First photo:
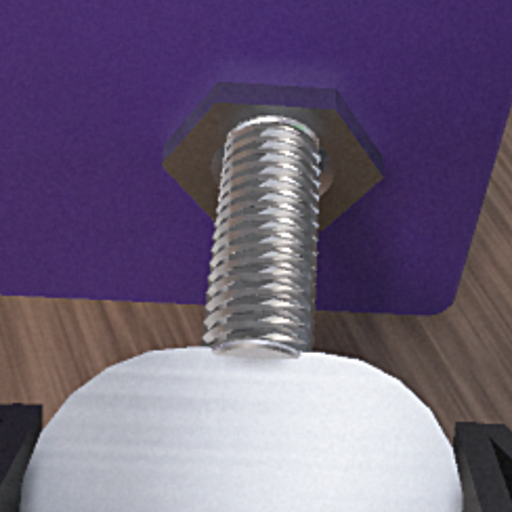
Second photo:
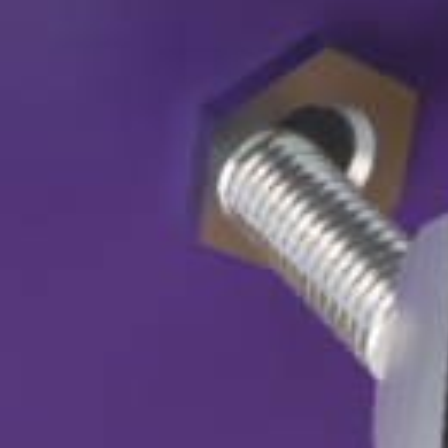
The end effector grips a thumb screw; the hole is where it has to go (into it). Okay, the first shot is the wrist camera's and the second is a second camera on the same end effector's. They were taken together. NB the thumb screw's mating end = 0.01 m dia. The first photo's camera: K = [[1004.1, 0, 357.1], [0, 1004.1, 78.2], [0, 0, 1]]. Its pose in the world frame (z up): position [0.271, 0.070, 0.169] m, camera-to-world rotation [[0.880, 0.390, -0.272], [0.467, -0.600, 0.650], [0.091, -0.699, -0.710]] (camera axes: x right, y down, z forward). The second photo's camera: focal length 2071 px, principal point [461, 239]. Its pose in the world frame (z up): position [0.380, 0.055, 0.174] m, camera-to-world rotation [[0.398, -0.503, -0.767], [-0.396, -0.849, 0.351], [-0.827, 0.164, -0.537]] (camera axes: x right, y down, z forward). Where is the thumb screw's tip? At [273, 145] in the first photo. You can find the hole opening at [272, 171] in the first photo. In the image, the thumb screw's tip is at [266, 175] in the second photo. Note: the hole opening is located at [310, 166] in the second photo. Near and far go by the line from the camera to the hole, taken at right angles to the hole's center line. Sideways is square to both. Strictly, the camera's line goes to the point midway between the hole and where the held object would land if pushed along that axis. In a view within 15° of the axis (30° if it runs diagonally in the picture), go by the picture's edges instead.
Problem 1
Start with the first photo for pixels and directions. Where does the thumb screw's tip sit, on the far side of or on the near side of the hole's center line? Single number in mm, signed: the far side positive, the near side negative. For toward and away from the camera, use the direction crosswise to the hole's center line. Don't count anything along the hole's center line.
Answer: -4.4
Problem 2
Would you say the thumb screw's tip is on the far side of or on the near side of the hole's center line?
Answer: near side
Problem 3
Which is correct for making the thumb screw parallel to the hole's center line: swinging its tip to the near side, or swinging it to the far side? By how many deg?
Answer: 0.0°
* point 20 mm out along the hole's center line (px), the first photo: [260, 339]
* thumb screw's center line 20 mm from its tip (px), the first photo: [259, 315]
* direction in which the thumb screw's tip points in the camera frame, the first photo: [0.00, -0.71, 0.70]
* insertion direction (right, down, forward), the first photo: [0.00, -0.71, 0.70]
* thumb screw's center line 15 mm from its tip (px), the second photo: [353, 265]
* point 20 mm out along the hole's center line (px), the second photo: [429, 286]
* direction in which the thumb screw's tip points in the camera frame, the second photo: [-0.54, -0.51, 0.67]
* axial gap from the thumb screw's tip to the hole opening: 0.1 mm
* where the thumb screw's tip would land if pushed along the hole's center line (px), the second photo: [266, 174]
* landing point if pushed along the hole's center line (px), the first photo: [273, 144]
